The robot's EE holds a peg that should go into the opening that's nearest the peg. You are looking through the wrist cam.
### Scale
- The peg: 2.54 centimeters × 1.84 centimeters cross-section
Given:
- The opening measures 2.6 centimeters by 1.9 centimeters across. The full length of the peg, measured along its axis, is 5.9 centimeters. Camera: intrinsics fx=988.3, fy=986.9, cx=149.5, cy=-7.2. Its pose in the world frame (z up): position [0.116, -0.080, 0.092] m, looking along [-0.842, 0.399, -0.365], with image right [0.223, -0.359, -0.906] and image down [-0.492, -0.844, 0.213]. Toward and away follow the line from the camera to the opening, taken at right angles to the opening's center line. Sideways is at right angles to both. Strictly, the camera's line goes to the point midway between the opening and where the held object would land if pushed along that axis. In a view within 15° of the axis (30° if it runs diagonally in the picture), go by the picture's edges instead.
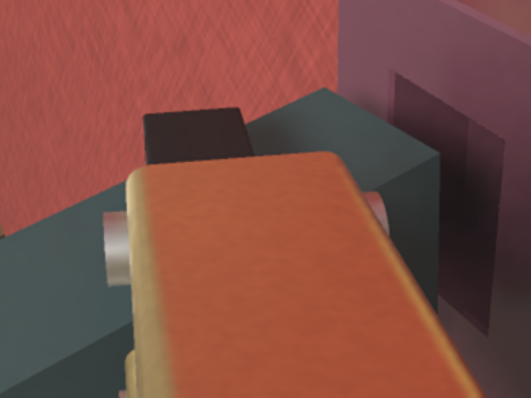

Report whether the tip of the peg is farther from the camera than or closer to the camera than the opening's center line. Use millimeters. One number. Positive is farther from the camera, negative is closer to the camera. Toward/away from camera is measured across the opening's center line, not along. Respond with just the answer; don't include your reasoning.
0.5
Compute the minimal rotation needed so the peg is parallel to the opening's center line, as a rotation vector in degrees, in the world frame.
[-8, -2, 0]
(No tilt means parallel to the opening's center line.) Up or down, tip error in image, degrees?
Up 8°
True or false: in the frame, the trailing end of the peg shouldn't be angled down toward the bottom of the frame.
True
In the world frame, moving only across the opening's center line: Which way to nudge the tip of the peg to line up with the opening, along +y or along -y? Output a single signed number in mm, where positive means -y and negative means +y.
1.5
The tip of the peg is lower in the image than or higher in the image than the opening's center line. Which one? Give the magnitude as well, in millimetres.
Higher, 1.5 mm
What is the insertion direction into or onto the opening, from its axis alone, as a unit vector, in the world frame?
[0.00, 0.00, -1.00]
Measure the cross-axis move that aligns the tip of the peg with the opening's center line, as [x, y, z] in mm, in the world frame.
[0.2, -1.5, 0.0]
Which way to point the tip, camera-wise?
Toward the camera.
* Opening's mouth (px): [436, 199]
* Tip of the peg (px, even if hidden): [385, 203]
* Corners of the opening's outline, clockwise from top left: [391, 73], [501, 142], [484, 331], [385, 244]
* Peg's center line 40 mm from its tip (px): [98, 364]
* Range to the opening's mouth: 12.8 cm
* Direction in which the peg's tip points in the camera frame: [0.84, -0.32, 0.44]
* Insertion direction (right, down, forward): [0.91, -0.21, 0.36]
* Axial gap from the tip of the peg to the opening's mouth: 6.7 mm
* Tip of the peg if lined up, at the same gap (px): [392, 215]
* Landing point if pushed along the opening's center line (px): [430, 187]
